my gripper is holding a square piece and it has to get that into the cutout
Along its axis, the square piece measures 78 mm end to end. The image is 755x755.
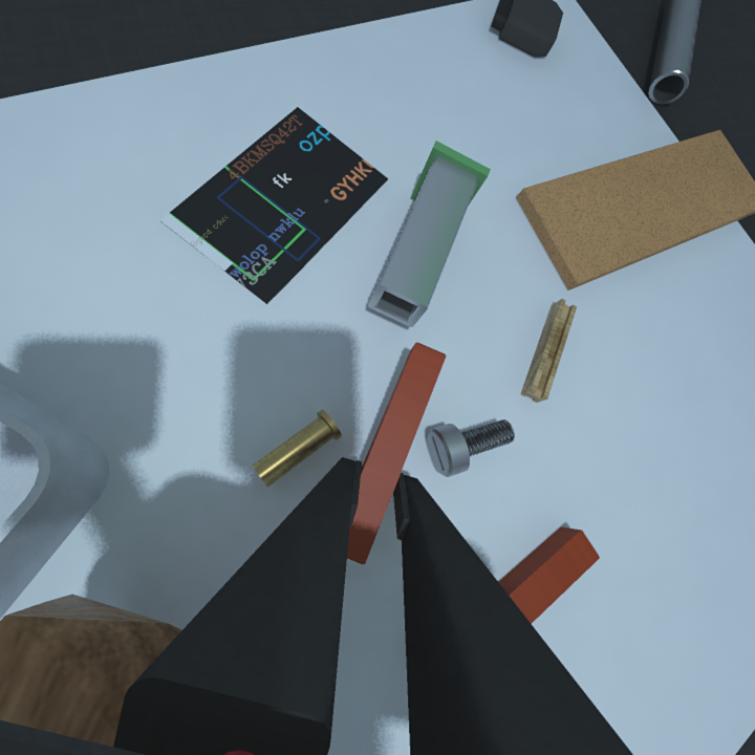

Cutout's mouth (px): (396, 307)
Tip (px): (428, 351)
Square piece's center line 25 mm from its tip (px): (403, 411)
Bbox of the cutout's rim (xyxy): [376, 291, 417, 321]
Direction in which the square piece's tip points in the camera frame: [0.38, -0.89, 0.23]
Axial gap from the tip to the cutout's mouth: 0.0110 m
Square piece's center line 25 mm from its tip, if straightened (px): (405, 411)
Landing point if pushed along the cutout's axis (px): (437, 327)
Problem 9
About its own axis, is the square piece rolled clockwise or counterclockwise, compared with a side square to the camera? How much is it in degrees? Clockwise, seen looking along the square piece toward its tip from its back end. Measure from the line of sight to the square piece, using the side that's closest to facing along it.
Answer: 6° clockwise
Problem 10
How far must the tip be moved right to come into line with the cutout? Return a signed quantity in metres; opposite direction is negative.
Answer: -0.0176
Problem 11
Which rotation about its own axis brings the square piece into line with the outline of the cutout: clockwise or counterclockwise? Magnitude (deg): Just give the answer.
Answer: 5° clockwise
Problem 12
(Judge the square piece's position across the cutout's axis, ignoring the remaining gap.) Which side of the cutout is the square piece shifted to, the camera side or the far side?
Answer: The far side, 3.2 mm.
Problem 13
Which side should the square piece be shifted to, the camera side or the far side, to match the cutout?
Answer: The camera side, 3.2 mm.
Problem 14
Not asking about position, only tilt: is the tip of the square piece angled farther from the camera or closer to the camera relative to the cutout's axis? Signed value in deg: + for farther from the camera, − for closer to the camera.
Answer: -5
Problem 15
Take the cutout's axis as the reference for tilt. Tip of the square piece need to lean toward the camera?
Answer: No
